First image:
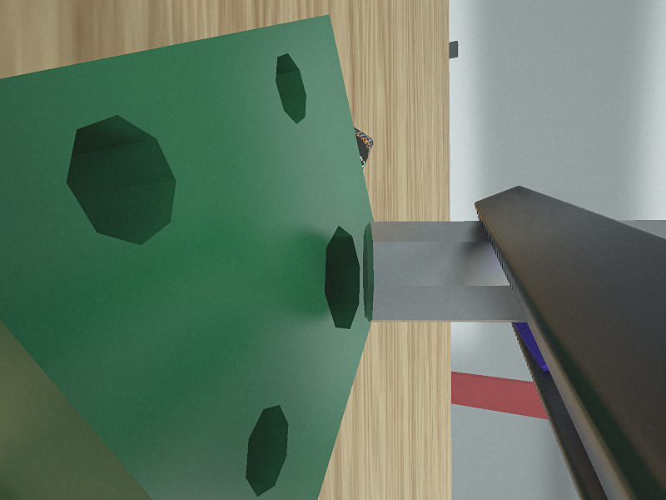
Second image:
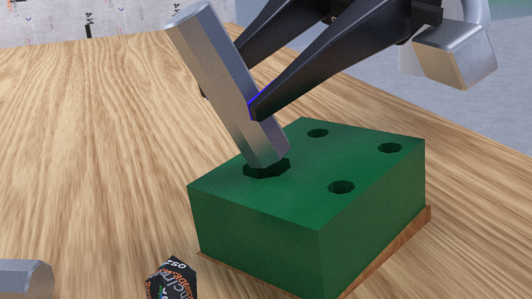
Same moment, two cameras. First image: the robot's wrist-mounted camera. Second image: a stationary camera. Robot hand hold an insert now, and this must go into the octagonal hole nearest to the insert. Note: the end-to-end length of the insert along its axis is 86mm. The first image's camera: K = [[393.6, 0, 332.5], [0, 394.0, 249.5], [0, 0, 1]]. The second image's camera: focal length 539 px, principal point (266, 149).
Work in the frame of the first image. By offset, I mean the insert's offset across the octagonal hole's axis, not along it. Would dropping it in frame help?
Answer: Yes

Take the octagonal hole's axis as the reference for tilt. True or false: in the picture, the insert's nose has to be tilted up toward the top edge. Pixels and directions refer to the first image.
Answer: False

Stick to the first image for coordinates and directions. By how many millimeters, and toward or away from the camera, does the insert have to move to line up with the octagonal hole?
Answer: 2.9 mm away from the camera.

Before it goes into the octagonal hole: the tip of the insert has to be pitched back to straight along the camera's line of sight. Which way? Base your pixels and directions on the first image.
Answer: Away from the lens

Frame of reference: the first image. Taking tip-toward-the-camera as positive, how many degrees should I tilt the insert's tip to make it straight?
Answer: -20 degrees

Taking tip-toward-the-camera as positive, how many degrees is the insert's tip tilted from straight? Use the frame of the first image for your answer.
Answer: 20 degrees
